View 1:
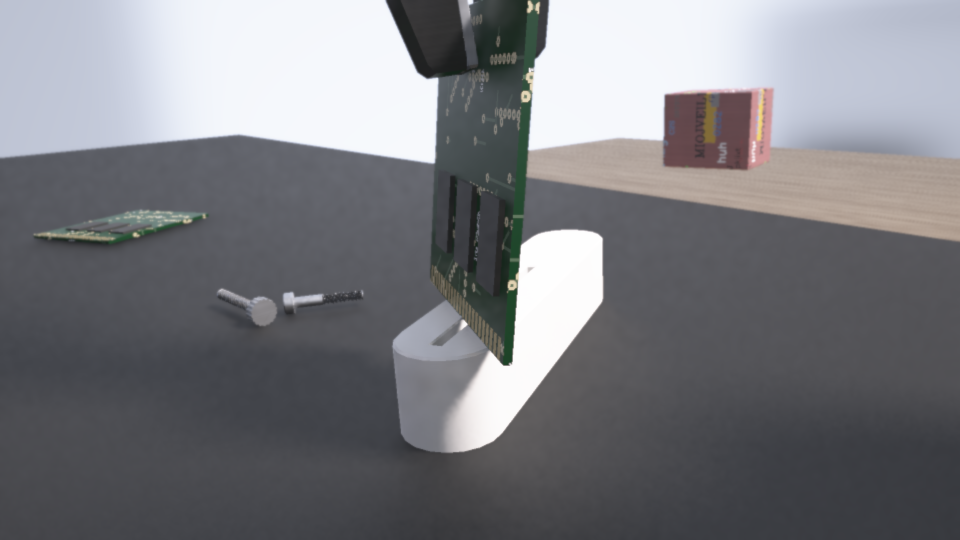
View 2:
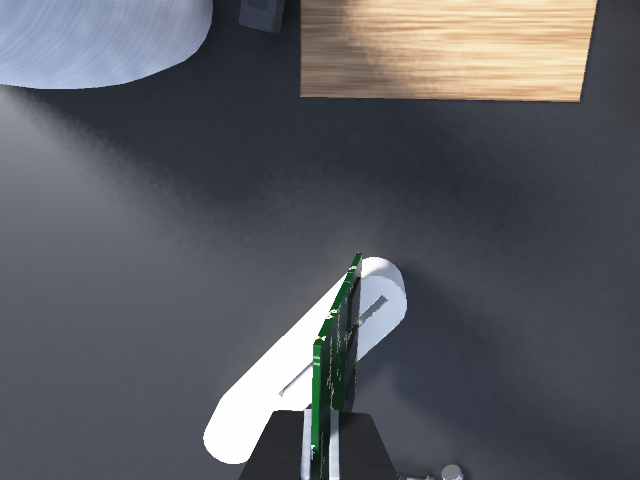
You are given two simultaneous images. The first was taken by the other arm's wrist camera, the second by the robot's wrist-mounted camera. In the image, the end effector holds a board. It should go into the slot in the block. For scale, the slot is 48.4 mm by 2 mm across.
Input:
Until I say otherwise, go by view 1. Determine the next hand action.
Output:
Swing the board's tail end 7° left, pivoting on its leading end. Twist it 40° clockwise, as seen from its tail end. Shift the board 5.3 mm right and 9.9 mm away from the camera. Then guide it straight in.
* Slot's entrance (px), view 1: x=490, y=299
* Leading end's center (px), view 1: x=463, y=316
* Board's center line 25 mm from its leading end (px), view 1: x=471, y=179
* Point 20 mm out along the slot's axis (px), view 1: x=485, y=198
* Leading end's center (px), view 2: x=356, y=328
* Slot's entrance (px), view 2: x=329, y=349
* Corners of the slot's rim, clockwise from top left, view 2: x=277, y=394, x=382, y=295, x=387, y=300, x=282, y=398
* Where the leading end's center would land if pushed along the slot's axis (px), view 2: x=356, y=327
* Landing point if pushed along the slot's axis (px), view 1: x=464, y=318

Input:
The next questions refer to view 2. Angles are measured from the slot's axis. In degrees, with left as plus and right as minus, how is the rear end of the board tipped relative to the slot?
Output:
+7°

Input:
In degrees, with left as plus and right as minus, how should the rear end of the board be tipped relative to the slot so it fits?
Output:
-7°
